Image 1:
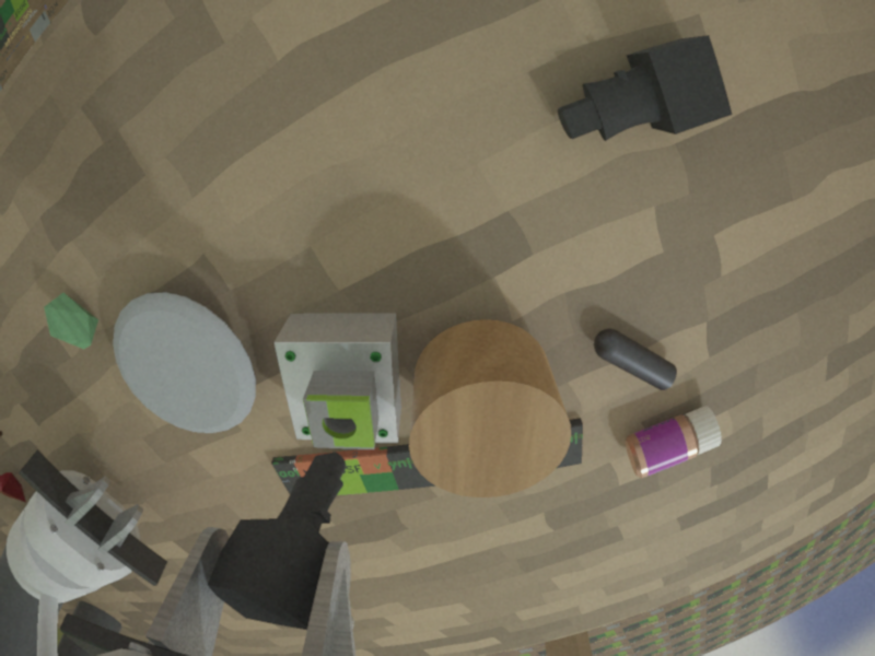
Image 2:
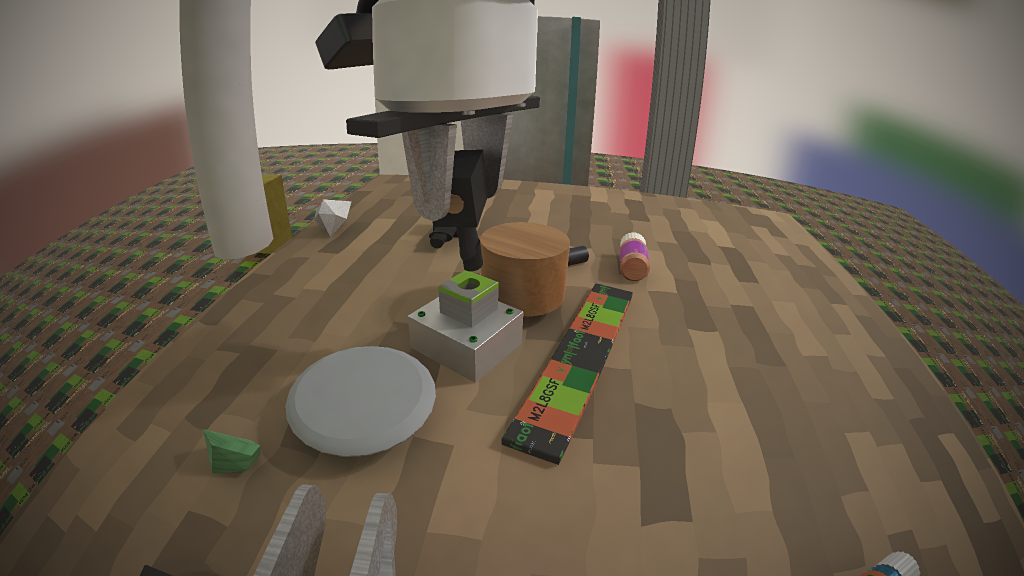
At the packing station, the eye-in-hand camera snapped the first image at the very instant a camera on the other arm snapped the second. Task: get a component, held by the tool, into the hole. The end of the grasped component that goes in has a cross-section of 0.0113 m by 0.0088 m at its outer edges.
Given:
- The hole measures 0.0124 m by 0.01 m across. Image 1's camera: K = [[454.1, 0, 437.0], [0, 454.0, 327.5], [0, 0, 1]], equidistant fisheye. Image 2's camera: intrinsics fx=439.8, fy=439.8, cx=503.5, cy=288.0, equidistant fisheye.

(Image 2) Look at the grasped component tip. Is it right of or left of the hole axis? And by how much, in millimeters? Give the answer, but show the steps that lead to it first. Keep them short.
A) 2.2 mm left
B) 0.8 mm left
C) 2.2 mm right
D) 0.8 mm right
Tip at (472, 264), hole at (468, 283)
Gap along the axis ≈ 12.9 mm
Pushed straight in, it lands at (472, 286)
Its miss has a component of 4.1 px right
Scale that way ≈ 1.9 px/mm
Offset = 4.1 / 1.9 = 2.2 mm
So: C
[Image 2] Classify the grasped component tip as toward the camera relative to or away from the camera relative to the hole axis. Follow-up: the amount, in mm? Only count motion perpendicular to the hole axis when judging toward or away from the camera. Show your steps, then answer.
Image 2: tip at (472, 264), hole at (468, 283)
Image 1: tip at (331, 459), hole at (339, 426)
Let g be the gap along the axis, d the offset away from image 2's camera, and s the offset to the right in image 2
s ≈ 2.2 mm
In image 2 it looks 9.6 mm out along the axis: 0.87 g + 0.5 d = 9.6
In image 1 it looks 11.7 mm out along the axis: 0.69 g - 0.62 d + 0.38 s = 11.7
Solving: g = 12.9 mm, d = -3.2 mm
So: Toward, 3.2 mm
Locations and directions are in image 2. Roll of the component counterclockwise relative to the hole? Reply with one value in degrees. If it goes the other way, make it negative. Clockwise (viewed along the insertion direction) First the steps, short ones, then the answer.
Across its tip, its midline runs from (464, 264) to (480, 264)
Matched to the hole, that would run from (466, 262) to (478, 267)
So it's rolled about 27° counterclockwise
So: 27
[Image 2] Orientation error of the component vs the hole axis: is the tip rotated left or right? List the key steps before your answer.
Tip at (472, 264)
50 mm back along its center line: (458, 177)
If it were straight, that would be at (471, 169)
The difference has a component of 12.6 px left
At about 2.21 px/mm, that's 12.6 / 2.21 = 5.7 mm
Its tail end leans asin(5.7 / 50) = 7° that way, so its tip points right
So: Right
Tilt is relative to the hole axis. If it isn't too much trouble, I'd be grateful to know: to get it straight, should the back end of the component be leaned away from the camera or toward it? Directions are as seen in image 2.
Away
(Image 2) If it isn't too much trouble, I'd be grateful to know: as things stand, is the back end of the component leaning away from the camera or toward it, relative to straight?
Toward
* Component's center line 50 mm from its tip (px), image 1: (264, 586)
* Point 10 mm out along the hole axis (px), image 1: (334, 446)
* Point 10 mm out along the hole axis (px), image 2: (468, 266)
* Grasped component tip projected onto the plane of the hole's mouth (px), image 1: (337, 433)
